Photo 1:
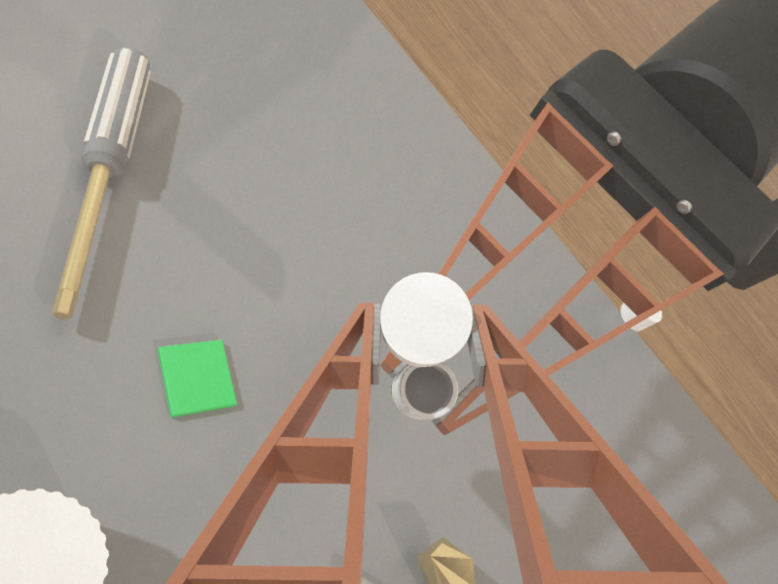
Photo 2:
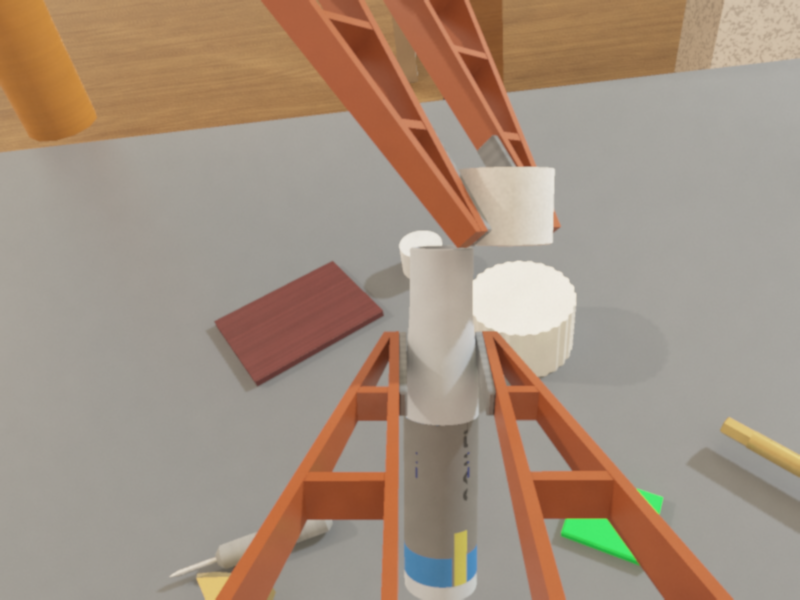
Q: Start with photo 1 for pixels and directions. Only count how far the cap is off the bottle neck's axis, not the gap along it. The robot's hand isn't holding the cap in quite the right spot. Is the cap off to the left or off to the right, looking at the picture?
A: It's off to the left.
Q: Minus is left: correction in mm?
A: 2 mm
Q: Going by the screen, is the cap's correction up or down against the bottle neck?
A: The correction is down on the screen.
